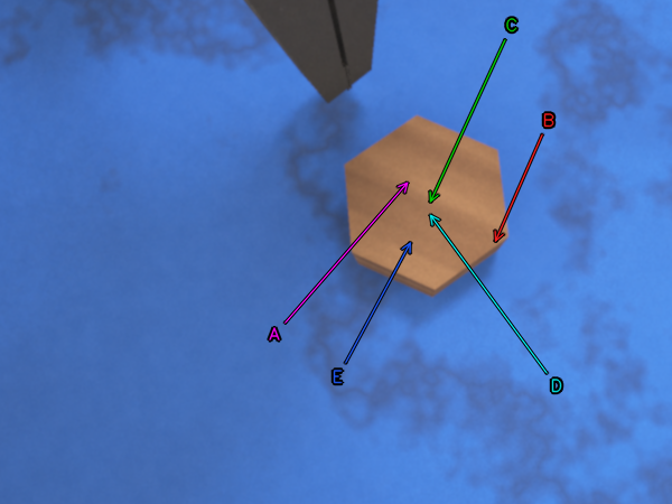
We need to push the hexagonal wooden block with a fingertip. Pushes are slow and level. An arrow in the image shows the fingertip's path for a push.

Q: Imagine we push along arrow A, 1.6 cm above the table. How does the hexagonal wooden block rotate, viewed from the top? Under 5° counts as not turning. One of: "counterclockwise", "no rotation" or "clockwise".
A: clockwise
